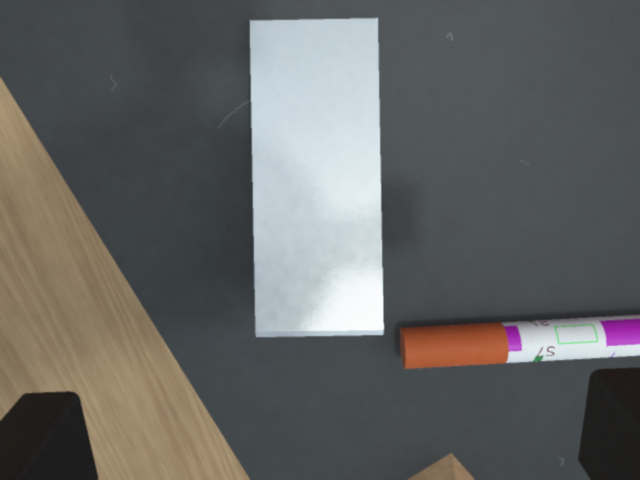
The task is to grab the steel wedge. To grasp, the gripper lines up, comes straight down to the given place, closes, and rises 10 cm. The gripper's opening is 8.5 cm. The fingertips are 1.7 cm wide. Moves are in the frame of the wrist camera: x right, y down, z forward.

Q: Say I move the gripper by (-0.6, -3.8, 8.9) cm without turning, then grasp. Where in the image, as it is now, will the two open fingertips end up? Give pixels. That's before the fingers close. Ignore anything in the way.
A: (185, 230) and (435, 218)

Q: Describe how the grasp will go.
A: It's held firmly, and lifts cleanly.

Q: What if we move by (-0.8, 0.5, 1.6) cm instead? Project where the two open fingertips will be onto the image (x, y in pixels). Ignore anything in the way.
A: (87, 433) and (506, 415)
